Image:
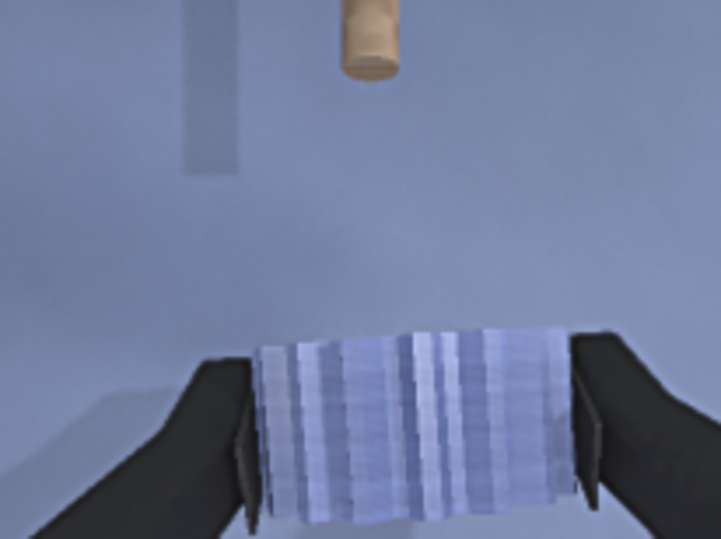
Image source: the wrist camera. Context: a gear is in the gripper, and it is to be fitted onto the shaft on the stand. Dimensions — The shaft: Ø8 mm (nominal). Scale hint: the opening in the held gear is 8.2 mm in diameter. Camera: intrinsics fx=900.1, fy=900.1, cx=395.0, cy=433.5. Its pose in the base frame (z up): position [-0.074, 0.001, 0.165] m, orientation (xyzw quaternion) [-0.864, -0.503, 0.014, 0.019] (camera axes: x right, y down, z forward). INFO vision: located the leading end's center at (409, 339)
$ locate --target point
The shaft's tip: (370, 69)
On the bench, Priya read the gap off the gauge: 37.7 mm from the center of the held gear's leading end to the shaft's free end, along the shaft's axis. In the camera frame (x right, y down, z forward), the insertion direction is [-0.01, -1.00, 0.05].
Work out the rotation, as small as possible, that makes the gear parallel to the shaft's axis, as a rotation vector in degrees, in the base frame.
[-3, -6, -3]
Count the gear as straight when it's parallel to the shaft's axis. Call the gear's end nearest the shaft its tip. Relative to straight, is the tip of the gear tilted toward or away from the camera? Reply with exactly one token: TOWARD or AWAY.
TOWARD
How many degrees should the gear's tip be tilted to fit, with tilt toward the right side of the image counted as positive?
3°
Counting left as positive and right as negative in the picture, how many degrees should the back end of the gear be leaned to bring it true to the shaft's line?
3°
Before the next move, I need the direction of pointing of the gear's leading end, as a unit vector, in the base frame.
[-0.90, 0.43, 0.12]
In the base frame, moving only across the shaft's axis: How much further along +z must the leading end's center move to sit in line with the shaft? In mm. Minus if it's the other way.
-1.0
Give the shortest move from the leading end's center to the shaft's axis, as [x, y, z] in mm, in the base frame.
[-2.3, -4.2, -1.0]
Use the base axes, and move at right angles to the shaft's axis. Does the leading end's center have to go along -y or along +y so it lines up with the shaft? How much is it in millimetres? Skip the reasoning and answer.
-y, 4.2 mm
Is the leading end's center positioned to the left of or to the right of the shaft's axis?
Right
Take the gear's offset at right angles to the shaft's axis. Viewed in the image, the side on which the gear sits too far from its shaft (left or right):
Right
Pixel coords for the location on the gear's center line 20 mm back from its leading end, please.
(419, 486)
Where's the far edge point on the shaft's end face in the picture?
(371, 81)
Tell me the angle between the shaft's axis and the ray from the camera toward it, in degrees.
65°
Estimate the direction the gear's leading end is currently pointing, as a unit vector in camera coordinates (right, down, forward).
[-0.07, -1.00, -0.07]
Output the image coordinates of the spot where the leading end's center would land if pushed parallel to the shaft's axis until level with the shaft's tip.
(405, 65)
